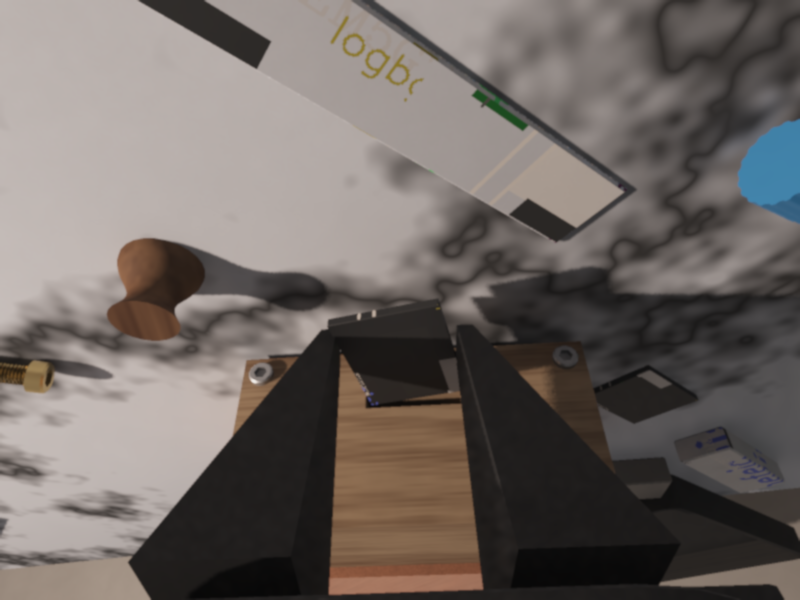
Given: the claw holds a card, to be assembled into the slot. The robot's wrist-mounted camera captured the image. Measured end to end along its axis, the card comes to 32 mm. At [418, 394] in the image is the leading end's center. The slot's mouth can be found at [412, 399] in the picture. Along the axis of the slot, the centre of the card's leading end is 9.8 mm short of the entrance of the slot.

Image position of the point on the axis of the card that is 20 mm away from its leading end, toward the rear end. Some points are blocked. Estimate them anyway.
[397, 346]

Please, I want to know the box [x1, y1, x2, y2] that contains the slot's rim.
[365, 391, 461, 408]

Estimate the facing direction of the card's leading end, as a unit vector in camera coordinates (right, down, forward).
[0.26, 0.66, 0.71]

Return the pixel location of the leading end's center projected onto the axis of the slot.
[410, 382]

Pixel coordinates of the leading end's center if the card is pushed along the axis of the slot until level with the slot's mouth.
[420, 412]

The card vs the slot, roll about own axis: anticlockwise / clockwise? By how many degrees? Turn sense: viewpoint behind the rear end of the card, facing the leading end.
1° anticlockwise

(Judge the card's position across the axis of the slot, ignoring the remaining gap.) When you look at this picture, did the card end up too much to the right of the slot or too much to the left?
right

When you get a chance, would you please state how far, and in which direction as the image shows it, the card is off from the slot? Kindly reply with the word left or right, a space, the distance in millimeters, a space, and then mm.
right 1.5 mm

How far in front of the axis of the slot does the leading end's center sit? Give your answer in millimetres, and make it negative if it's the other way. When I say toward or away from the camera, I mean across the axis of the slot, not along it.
+3.8

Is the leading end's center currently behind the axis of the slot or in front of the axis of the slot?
in front

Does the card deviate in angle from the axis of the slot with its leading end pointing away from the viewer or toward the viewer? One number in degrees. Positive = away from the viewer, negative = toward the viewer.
-6

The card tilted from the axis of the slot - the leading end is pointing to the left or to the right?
right

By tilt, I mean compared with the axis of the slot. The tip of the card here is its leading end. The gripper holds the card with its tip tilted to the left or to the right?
The tip is tilted to the right.

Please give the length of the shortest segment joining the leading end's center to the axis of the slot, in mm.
4.1
